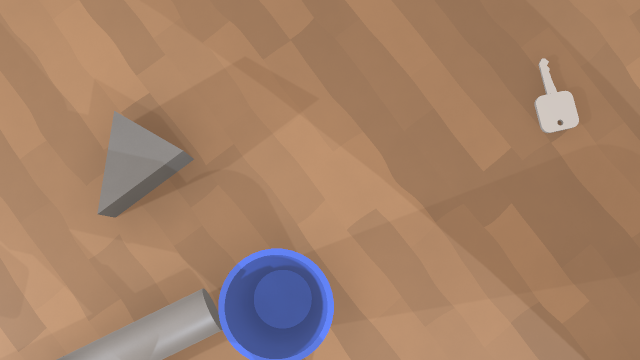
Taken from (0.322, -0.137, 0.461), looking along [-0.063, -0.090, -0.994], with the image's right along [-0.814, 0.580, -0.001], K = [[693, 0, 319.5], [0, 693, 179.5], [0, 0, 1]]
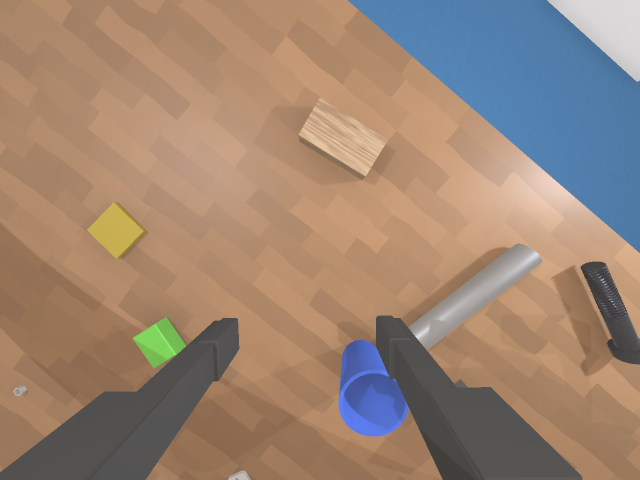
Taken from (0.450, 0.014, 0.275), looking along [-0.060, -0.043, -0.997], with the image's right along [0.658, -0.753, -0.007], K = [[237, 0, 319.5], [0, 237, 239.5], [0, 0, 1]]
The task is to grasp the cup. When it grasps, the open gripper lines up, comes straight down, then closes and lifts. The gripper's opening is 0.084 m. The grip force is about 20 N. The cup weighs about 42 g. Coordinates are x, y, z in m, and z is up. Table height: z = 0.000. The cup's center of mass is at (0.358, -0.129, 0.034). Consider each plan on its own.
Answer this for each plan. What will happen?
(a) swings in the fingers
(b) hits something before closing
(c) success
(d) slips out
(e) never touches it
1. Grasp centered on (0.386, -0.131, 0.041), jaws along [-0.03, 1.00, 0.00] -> d
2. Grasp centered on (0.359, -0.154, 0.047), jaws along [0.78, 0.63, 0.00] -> b
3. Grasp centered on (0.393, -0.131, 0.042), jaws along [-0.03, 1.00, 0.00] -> d
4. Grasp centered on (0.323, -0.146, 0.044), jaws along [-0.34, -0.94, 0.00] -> b
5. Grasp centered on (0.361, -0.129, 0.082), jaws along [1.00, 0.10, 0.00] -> e
